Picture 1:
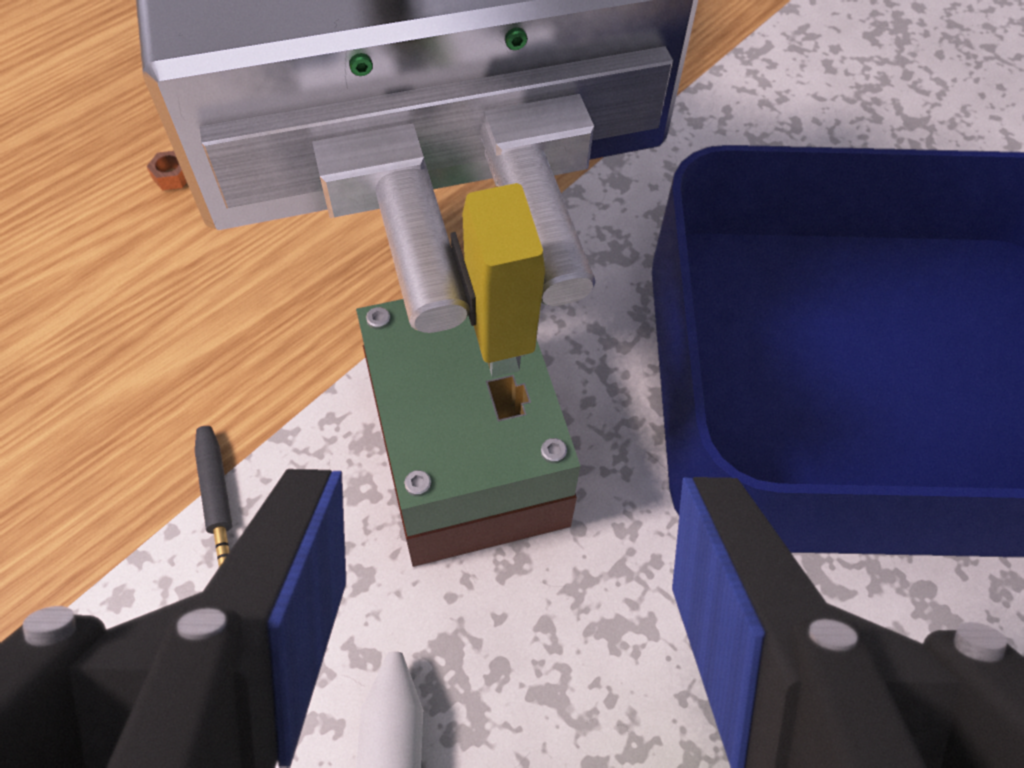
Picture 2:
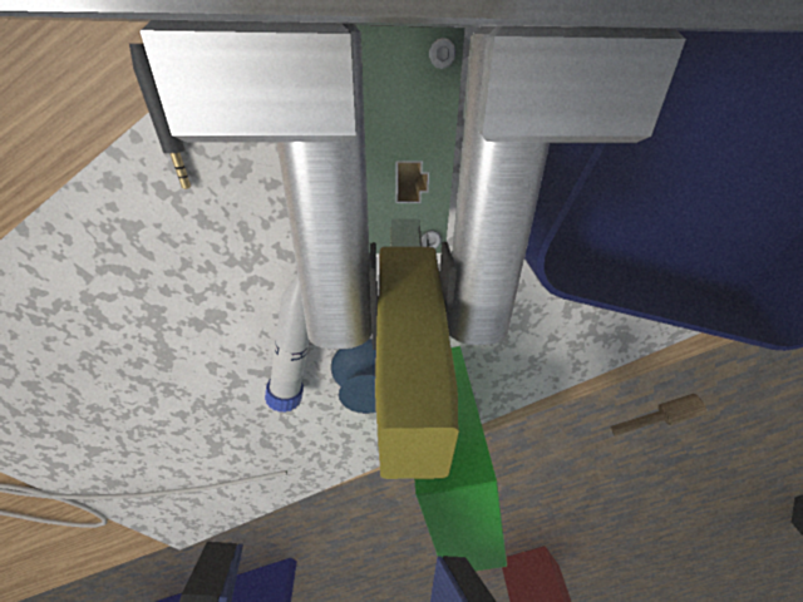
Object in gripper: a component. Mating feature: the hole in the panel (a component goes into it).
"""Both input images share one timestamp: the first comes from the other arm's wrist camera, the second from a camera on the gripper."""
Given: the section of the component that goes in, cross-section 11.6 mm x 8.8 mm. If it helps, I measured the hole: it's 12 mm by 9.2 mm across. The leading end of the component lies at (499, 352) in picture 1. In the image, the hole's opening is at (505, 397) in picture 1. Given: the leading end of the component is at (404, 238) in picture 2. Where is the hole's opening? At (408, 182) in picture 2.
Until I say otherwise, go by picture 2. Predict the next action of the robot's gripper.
Swing the component's tail end 3.2° to the right and 7.8° nearer to the camera, pivoting on its tip. Shift the component 4 mm to the right and 4 mm nearer to the camera. Then guide it straight in.
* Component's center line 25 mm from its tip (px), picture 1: (501, 302)
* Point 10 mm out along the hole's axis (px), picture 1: (506, 378)
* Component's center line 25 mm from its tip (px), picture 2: (408, 309)
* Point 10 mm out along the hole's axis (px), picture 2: (411, 193)
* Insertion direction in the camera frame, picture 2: [-0.06, -0.57, 0.82]
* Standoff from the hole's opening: 30 mm
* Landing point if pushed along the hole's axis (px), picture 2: (398, 196)
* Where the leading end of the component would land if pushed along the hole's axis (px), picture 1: (498, 414)
